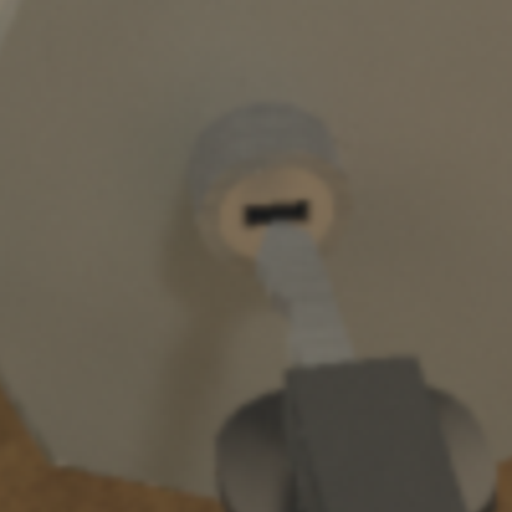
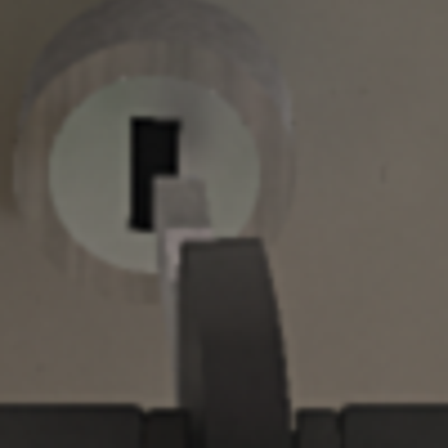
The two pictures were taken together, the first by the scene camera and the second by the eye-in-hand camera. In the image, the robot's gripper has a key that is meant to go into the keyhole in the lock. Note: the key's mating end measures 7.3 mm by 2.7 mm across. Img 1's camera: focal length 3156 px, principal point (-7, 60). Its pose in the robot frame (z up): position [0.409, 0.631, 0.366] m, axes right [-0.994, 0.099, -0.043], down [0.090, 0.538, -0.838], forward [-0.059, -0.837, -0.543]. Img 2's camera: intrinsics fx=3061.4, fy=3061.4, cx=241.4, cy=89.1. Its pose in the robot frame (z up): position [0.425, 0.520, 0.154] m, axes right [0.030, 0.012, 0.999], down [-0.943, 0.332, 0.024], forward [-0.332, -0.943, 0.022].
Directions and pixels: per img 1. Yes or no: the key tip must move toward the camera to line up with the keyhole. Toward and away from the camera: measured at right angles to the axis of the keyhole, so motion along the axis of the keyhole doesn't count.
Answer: No
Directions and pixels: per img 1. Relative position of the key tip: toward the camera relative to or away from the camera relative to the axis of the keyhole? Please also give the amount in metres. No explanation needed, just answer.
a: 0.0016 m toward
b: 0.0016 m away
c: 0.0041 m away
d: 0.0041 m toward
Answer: a
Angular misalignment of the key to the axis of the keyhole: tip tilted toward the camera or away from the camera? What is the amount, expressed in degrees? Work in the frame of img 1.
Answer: 4° away
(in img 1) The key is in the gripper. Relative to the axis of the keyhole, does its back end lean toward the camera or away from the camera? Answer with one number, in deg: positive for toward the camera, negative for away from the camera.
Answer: +4
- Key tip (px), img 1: (275, 233)
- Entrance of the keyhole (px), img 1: (276, 213)
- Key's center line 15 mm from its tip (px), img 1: (299, 306)
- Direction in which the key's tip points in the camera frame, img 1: [-0.10, -0.48, 0.87]
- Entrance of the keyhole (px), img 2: (154, 175)
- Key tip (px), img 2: (176, 192)
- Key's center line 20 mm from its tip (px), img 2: (197, 326)
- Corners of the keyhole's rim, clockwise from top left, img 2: (130, 116), (180, 117), (177, 232), (128, 231)
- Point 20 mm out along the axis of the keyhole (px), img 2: (149, 301)
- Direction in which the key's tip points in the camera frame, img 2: [-0.08, -0.33, 0.94]
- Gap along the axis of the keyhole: 0.0056 m
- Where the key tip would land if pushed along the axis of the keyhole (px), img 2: (176, 160)
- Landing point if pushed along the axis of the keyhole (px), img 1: (267, 204)
